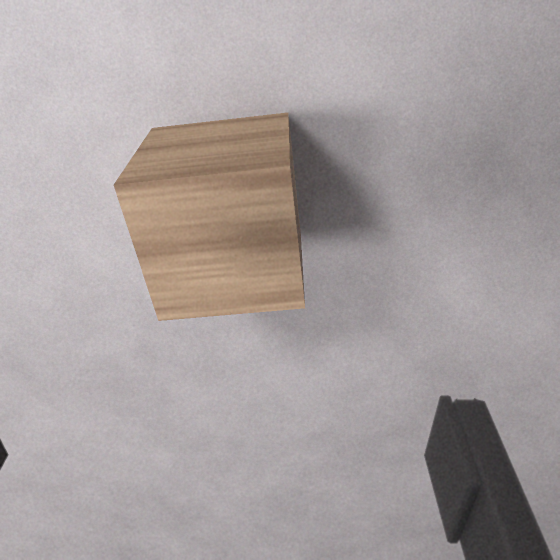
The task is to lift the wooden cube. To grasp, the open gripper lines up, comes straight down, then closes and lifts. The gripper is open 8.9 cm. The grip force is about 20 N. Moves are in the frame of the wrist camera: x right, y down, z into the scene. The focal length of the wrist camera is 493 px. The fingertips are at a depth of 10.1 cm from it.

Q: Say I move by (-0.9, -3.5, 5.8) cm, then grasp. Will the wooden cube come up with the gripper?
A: No
